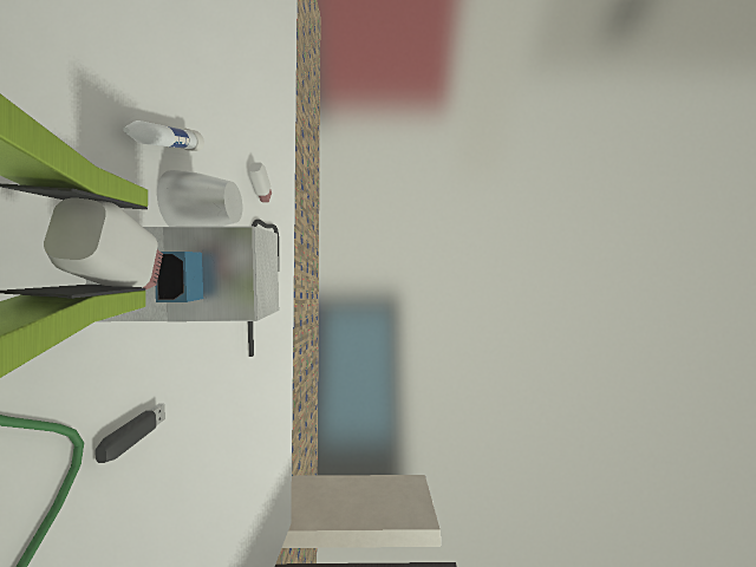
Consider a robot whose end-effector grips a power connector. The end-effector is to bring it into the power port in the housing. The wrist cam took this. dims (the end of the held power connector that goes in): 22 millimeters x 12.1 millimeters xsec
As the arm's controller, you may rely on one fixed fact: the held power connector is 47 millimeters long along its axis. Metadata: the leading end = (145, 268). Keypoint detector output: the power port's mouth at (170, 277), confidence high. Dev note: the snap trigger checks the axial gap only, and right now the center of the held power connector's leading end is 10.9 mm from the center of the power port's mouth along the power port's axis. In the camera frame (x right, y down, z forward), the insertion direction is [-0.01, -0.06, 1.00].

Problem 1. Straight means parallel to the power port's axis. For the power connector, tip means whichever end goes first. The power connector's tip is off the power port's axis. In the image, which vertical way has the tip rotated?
Down
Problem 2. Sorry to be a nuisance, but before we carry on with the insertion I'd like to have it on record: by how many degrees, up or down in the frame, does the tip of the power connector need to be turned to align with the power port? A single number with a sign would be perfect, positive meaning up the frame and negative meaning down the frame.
+16°
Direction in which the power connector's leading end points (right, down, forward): [-0.24, 0.22, 0.94]
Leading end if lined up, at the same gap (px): (154, 277)
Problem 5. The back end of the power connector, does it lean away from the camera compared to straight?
No
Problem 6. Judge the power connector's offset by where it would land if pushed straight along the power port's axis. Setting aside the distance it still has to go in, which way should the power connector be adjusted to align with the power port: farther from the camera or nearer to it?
Nearer
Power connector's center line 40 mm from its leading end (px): (89, 236)
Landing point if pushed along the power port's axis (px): (161, 267)
